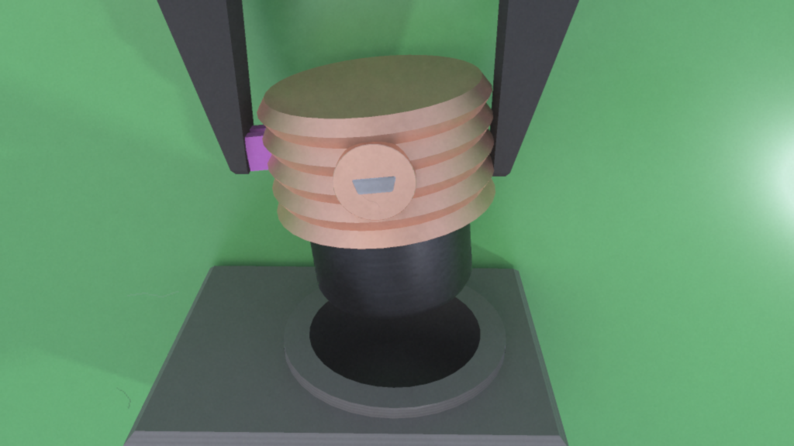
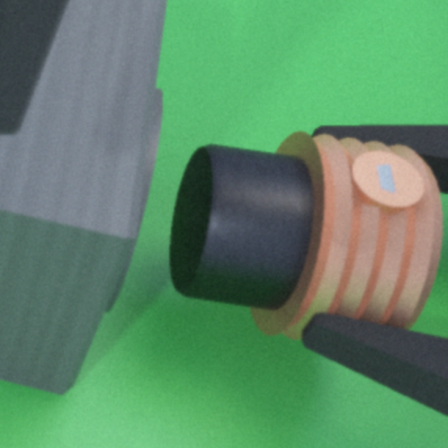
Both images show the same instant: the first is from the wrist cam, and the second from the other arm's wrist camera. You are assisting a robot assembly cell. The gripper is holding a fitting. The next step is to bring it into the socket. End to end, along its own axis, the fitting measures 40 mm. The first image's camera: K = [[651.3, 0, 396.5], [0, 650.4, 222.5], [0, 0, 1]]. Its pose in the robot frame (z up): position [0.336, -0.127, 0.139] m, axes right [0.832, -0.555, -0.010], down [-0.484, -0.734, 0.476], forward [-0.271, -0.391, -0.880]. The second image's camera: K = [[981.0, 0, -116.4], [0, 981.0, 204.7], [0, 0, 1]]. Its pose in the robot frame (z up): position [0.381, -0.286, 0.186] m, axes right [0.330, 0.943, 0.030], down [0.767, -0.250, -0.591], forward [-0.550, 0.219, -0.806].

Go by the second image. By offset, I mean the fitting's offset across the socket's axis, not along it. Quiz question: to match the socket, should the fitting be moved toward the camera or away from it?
Toward it
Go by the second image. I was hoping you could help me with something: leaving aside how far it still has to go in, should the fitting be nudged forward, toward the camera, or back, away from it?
forward
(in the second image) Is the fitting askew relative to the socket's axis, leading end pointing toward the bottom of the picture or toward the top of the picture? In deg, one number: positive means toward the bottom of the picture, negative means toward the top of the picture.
4
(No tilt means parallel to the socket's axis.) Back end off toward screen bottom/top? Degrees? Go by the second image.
Toward screen top, 4°
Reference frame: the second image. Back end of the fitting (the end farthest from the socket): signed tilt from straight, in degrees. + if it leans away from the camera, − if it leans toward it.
4°
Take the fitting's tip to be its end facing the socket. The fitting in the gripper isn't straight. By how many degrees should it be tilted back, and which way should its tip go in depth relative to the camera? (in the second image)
4°, tip away from the camera
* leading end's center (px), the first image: (395,275)
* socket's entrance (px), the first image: (394,328)
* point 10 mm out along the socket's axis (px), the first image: (395,288)
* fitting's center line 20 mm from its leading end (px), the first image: (384,185)
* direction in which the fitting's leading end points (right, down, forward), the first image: [0.10, 0.88, 0.46]
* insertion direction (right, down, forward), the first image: [-0.01, 0.88, 0.48]
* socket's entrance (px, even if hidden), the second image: (131,200)
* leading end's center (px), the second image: (189,219)
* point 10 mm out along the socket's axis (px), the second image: (182,212)
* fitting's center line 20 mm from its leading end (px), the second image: (291,234)
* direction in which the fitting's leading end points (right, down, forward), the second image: [-0.99, -0.15, 0.06]
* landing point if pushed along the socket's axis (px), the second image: (129,206)
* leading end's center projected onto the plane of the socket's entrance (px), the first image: (395,323)
